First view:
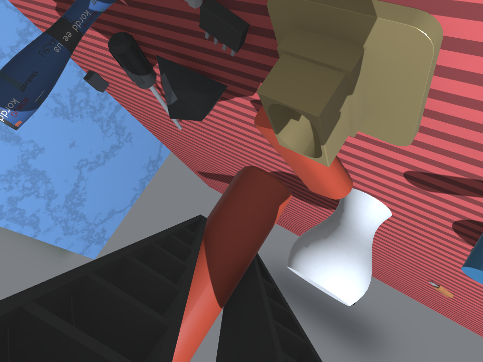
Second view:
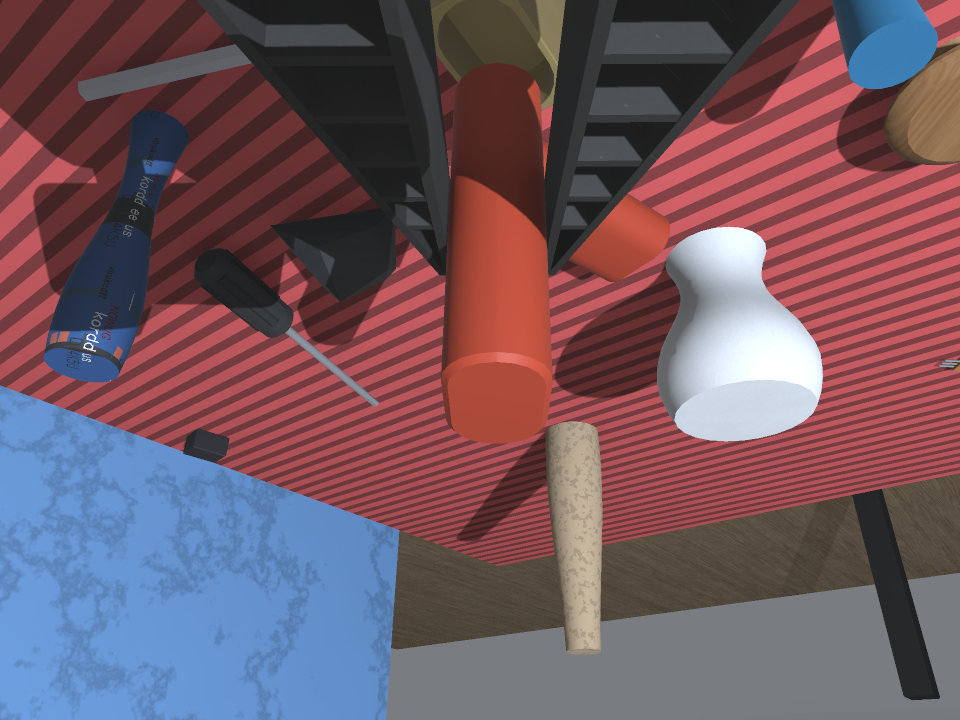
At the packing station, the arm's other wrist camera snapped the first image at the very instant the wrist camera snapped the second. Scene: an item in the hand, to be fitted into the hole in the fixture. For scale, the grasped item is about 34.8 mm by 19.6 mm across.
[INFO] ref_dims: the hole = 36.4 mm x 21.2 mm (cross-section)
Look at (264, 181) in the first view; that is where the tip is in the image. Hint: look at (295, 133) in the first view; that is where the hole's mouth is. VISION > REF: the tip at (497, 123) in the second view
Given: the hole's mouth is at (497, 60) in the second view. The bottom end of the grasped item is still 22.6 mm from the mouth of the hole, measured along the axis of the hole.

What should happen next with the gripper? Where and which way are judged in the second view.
Twist the item 32° counterclockwise, as seen from its tail end. Then push it straight in.
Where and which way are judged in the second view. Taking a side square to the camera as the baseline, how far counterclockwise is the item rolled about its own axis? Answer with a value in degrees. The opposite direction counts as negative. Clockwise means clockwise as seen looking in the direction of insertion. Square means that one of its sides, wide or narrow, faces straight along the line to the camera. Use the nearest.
0
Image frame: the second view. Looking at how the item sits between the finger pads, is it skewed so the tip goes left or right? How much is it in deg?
0°
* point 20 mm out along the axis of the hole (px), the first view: (268, 176)
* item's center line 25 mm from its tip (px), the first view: (227, 238)
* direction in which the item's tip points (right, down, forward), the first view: [0.54, -0.82, 0.18]
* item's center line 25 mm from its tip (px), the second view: (497, 202)
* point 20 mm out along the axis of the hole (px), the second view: (497, 115)
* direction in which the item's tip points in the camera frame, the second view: [0.01, -0.86, 0.51]
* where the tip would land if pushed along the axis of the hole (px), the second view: (497, 60)
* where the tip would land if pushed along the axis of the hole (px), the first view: (295, 133)
